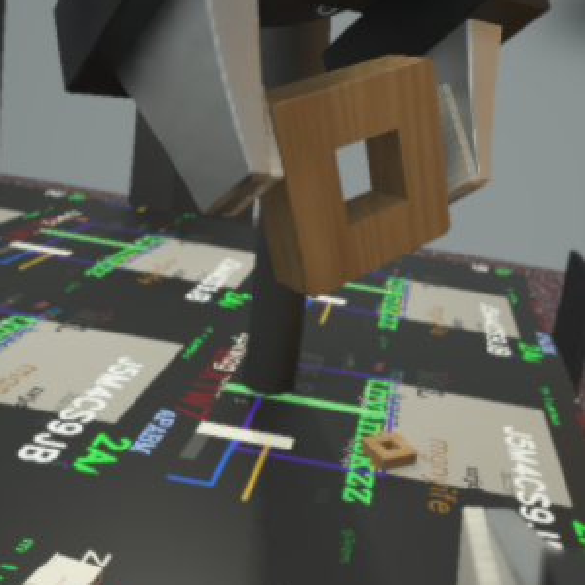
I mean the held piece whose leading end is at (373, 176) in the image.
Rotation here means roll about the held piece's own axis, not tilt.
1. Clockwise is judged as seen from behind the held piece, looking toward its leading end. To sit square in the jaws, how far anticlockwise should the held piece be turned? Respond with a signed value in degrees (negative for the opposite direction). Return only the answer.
20

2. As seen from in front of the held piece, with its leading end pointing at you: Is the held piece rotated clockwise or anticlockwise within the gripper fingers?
anticlockwise
